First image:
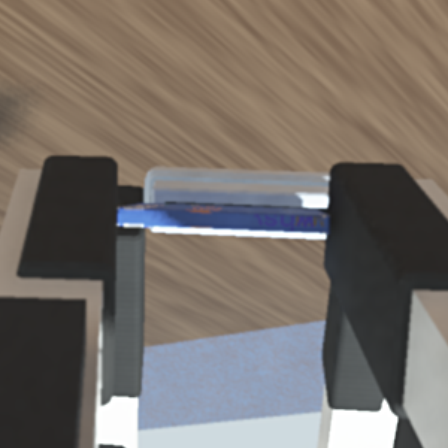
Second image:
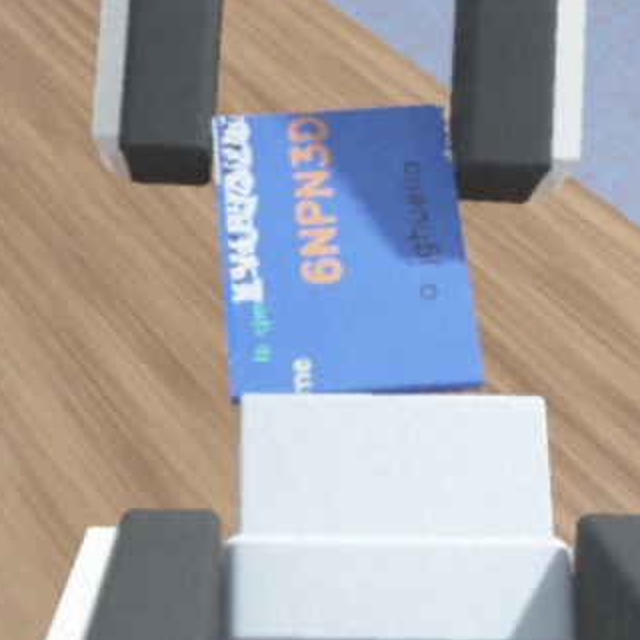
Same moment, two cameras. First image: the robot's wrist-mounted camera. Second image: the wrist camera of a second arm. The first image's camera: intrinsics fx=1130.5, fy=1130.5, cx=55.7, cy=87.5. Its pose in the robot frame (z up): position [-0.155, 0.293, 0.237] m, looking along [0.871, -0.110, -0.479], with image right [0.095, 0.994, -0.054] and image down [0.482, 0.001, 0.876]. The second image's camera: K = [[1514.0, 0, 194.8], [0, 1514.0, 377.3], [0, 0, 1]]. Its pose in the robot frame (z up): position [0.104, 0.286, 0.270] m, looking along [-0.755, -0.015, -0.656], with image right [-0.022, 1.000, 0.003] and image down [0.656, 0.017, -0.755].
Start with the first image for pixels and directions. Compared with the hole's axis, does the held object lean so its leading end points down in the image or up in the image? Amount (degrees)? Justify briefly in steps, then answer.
Leading end at [230, 213]
30 mm back along its center line: [221, 220]
If it were straight, that would be at [241, 240]
The difference has a component of 20.3 px up in the image
At about 8.67 px/mm, that's 20.3 / 8.67 = 2.3 mm
Its rear end leans asin(2.3 / 30) = 4° that way, so its leading end points down in the image
Final answer: down, 4 deg
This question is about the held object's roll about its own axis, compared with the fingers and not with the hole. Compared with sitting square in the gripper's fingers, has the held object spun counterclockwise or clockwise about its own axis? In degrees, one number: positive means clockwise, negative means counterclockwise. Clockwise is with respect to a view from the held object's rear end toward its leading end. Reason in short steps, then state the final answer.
Across its leading end, its midline runs from [229, 220] to [230, 205]
Square in the fingers, that would run from [229, 220] to [230, 205]
So it's rolled about 0°
Final answer: 0
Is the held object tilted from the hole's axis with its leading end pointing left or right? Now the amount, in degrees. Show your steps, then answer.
Leading end at [230, 213]
30 mm back along its center line: [221, 220]
If it were straight, that would be at [241, 240]
The difference has a component of 19.4 px left
At about 8.77 px/mm, that's 19.4 / 8.77 = 2.2 mm
Its rear end leans asin(2.2 / 30) = 4° that way, so its leading end points right
Final answer: right, 4 deg
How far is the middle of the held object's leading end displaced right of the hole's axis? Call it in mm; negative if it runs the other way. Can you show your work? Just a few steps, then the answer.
Leading end at [230, 213], hole at [250, 213]
Gap along the axis ≈ 1.1 mm
Pushed straight in, it lands at [229, 212]
Its miss has a component of 21.2 px left
Scale that way ≈ 7.11 px/mm
Offset = 21.2 / 7.11 = 3.0 mm
Final answer: -3.0
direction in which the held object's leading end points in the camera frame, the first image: [0.18, 0.08, 0.98]
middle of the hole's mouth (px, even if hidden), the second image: [388, 405]
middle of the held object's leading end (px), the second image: [357, 394]
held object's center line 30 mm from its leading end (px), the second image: [329, 131]
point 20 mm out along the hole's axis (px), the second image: [384, 216]
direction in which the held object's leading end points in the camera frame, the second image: [0.05, 0.91, -0.42]
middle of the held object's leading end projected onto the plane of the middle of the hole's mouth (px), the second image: [357, 405]
